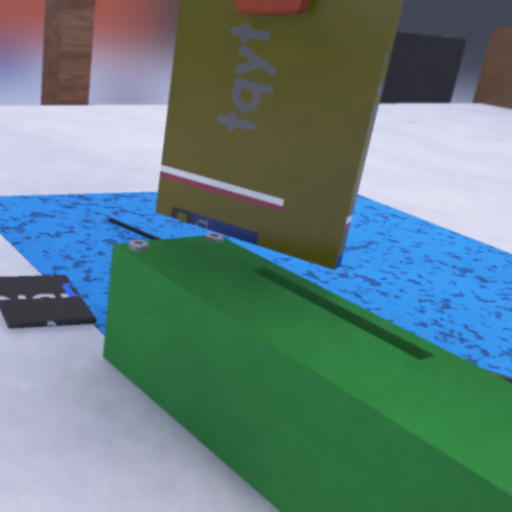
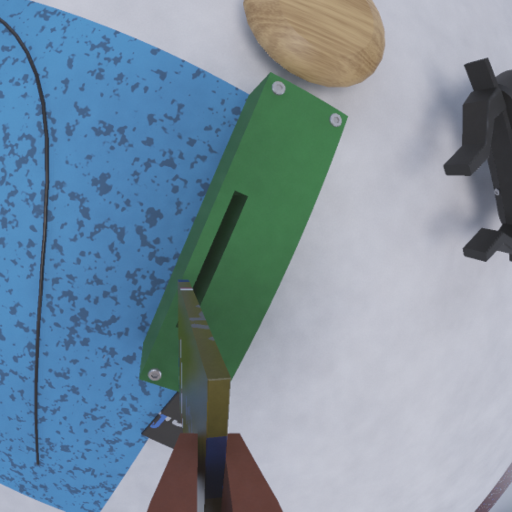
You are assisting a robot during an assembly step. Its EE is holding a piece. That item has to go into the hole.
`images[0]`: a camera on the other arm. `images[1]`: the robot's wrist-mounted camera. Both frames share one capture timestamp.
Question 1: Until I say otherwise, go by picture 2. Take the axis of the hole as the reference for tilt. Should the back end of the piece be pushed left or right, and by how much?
Left, 2°
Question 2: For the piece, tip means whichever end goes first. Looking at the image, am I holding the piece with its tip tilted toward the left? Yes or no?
Yes
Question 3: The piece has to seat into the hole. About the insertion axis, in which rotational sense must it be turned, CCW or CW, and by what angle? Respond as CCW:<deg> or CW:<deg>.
CW:23
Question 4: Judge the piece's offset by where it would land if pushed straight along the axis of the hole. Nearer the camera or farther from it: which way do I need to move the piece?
Nearer the camera.
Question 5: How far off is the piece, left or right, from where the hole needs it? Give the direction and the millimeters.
20 mm left
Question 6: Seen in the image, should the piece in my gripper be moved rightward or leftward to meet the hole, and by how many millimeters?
Rightward, 20 mm
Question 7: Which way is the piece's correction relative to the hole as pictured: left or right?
Right
